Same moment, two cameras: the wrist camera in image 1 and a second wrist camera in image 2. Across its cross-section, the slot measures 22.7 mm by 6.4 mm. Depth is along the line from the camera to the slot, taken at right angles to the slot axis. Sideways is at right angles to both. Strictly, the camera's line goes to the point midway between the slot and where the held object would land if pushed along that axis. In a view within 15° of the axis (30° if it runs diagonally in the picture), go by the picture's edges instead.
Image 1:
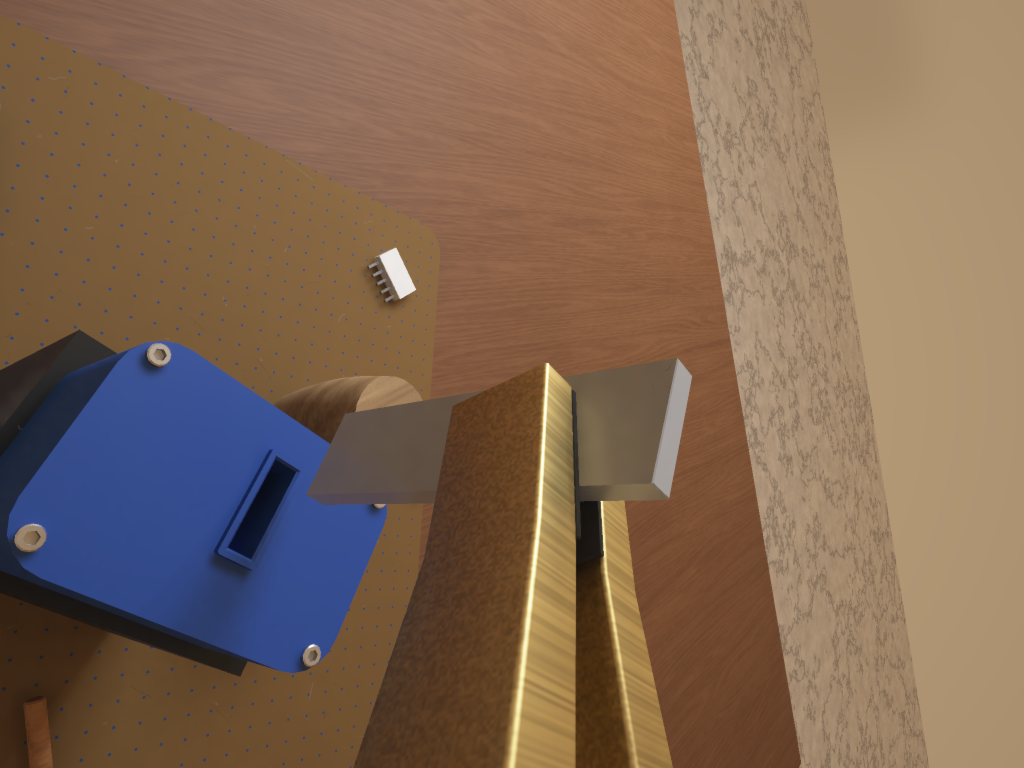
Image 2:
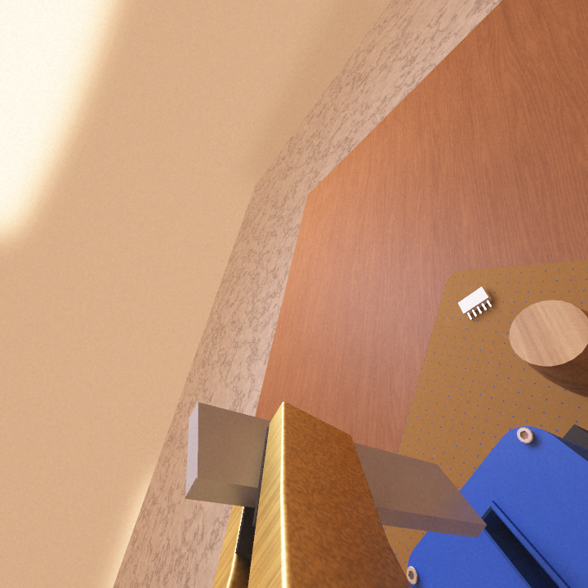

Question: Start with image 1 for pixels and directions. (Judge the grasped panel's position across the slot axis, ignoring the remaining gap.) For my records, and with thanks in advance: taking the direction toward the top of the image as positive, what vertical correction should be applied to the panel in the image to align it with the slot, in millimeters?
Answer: -11 mm
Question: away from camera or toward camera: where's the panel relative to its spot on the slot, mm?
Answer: away from camera, 9 mm
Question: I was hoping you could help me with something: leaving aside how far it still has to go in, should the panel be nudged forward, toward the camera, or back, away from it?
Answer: forward
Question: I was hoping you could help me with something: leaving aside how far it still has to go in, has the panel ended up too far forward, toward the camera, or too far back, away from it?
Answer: back
